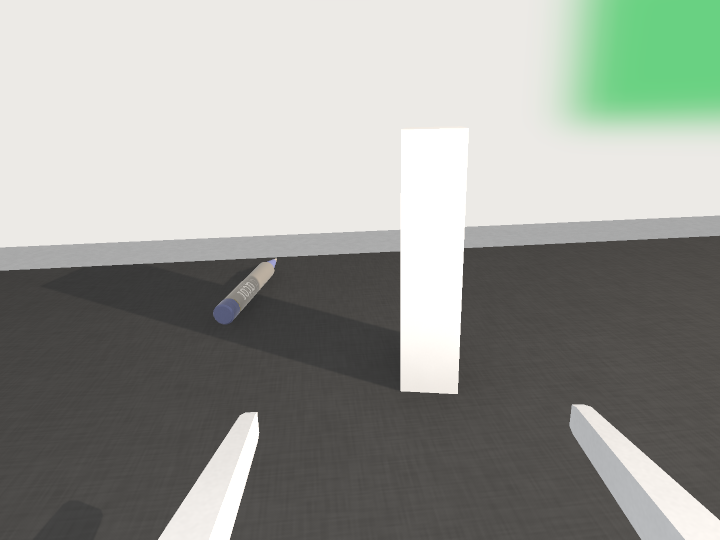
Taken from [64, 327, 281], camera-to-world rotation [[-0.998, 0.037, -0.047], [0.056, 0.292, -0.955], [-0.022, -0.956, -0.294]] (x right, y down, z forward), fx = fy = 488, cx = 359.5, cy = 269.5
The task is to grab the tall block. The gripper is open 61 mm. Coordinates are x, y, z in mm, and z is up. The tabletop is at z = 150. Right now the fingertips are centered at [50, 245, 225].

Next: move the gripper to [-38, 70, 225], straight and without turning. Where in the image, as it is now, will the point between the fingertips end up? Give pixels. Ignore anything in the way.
[520, 223]

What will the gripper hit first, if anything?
The tall block
